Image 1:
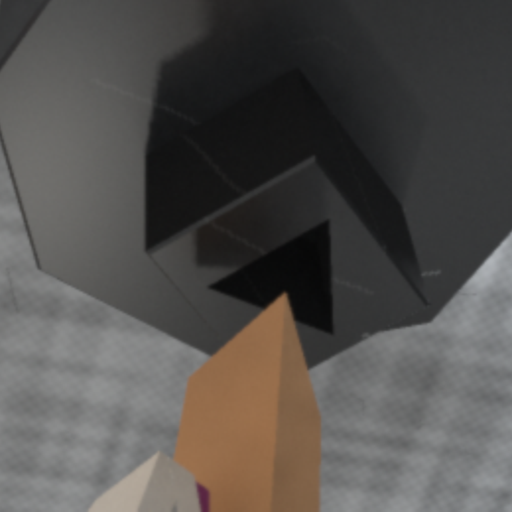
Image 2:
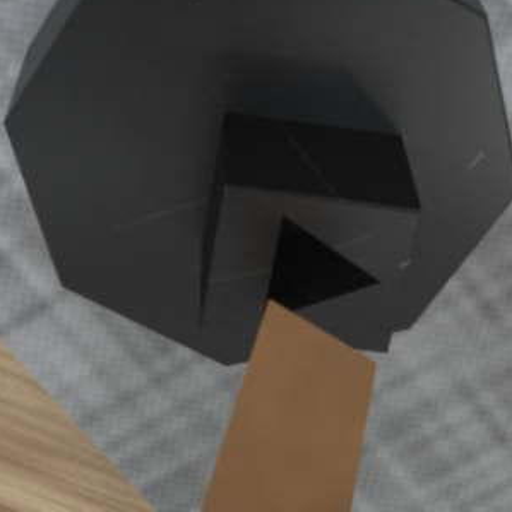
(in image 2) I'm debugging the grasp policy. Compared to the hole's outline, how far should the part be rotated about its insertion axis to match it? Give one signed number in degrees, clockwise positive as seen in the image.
12°

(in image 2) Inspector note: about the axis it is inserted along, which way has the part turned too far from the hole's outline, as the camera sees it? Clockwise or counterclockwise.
counterclockwise

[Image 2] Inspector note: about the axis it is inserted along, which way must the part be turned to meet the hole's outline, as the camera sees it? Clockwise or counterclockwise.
clockwise

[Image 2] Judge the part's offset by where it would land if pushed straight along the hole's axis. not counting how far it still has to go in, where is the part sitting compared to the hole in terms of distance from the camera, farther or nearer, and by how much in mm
farther, 4 mm

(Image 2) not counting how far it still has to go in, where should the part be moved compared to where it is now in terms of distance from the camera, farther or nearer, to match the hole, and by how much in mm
nearer, 4 mm

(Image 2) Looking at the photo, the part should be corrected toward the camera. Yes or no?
Yes

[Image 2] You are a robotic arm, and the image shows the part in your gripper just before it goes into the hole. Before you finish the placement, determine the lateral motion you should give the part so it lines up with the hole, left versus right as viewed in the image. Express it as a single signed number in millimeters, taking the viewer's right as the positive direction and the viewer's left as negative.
+1 mm

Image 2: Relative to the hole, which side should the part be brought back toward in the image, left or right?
Right

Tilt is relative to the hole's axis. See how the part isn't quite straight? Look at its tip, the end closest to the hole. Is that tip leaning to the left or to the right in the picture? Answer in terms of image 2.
Right

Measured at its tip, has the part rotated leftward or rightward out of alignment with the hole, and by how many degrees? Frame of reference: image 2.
Rightward, 14°

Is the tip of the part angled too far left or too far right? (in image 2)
Too far right

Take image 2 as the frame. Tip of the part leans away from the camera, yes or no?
Yes
